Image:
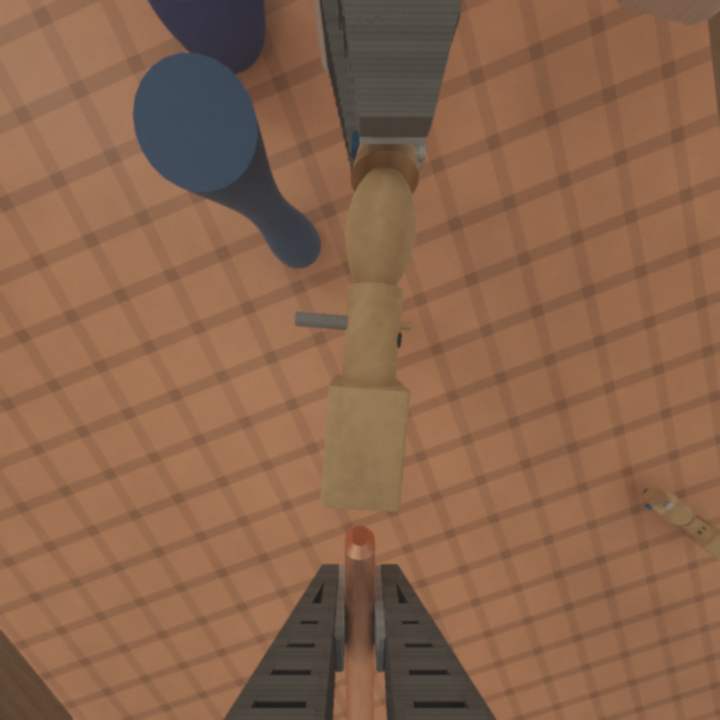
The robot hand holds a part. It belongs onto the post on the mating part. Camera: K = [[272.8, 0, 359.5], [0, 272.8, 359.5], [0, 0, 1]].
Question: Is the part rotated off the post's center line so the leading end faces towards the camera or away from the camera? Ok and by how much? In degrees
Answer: towards, 3 degrees
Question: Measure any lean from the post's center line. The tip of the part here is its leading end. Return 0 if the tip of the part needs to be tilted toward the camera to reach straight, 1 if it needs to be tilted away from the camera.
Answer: 1
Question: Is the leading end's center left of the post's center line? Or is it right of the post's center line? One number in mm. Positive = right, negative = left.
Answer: 0
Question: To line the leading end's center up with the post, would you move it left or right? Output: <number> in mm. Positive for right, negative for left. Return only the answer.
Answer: 0
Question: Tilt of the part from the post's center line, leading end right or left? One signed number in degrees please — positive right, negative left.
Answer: -4
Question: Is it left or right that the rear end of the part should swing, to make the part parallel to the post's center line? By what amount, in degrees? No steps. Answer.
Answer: left, 4 degrees
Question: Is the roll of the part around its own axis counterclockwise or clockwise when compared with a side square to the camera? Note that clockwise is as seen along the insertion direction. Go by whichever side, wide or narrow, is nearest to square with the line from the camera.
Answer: counterclockwise
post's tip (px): (360, 535)
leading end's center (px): (360, 485)
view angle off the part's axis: 62 degrees
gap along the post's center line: 12 mm
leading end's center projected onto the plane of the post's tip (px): (360, 535)
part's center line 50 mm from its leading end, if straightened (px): (360, 237)
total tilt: 6 degrees
